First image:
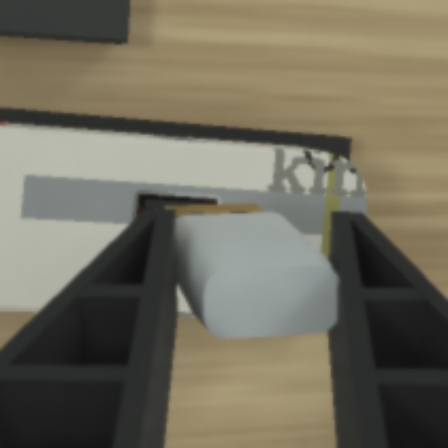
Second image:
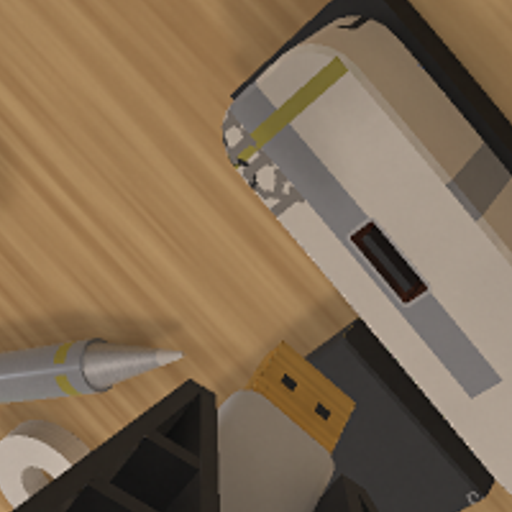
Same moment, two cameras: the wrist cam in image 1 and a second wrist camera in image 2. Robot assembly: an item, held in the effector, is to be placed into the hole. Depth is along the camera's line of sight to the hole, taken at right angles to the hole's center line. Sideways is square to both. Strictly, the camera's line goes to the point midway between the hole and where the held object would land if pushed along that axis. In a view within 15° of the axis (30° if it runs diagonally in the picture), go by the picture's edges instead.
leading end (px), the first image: x=210, y=221
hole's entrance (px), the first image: x=177, y=212
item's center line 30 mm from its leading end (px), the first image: x=260, y=285
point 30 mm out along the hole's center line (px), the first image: x=236, y=241
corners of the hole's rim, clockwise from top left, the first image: x=138, y=193, x=218, y=198, x=215, y=230, x=135, y=225
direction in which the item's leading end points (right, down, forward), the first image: [-0.21, -0.10, 0.97]
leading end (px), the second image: x=309, y=380
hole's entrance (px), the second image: x=389, y=262
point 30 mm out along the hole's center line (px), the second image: x=292, y=374
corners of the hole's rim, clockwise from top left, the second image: x=349, y=237, x=372, y=220, x=429, y=288, x=405, y=304
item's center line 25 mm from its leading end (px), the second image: x=236, y=509
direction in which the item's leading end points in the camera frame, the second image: [0.35, -0.49, 0.80]
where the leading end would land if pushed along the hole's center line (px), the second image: x=391, y=282
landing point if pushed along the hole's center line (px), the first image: x=162, y=198
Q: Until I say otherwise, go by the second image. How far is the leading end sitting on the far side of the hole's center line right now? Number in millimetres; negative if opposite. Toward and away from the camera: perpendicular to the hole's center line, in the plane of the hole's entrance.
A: 2
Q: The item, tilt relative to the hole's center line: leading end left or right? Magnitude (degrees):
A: left, 7°
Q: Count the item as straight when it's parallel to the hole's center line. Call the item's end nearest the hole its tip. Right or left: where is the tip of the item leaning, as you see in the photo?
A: left
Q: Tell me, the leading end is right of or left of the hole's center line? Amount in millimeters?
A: right, 2 mm
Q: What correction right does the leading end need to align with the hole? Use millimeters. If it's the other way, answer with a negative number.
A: -2
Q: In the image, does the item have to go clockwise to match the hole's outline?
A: Yes.
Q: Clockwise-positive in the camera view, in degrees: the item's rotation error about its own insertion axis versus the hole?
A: -6°
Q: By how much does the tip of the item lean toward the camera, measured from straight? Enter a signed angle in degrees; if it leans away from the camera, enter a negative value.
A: -4°
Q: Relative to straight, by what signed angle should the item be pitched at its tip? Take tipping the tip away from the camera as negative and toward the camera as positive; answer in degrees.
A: +4°
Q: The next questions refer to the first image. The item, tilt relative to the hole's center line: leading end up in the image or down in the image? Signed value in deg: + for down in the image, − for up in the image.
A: -7
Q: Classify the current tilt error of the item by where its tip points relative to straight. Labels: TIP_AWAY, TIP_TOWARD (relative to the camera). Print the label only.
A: TIP_AWAY
